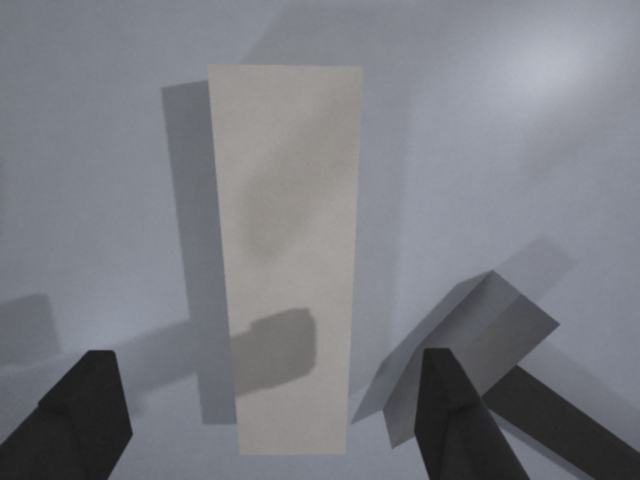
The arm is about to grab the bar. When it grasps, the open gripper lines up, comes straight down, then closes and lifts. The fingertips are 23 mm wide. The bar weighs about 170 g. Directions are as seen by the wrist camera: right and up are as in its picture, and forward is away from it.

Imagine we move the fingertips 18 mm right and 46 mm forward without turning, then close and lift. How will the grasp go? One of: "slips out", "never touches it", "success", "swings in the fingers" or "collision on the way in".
collision on the way in
